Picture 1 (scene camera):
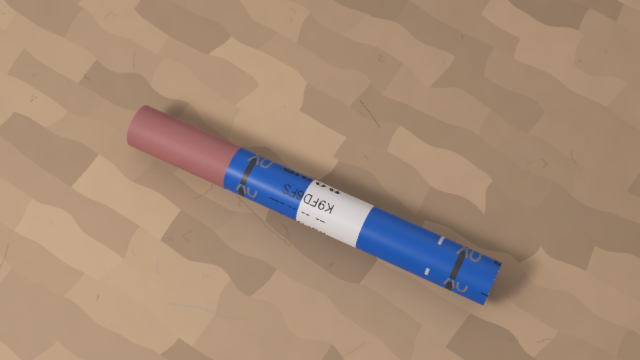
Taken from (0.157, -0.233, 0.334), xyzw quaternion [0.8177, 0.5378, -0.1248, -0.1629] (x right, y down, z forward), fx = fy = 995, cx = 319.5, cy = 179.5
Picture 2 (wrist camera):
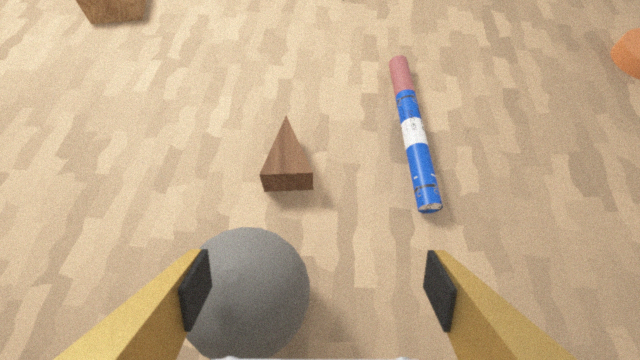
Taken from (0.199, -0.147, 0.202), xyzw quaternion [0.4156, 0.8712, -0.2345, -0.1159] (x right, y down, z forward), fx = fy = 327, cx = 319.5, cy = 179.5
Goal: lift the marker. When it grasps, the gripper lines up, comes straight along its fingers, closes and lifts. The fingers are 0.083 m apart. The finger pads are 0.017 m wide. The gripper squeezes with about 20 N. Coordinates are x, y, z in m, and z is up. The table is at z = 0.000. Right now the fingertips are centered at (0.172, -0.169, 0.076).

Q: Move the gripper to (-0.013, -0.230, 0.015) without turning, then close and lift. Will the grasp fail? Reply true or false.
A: false

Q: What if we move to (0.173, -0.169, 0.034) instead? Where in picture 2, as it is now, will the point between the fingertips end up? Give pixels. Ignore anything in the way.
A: (317, 291)

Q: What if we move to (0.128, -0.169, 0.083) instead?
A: (383, 182)
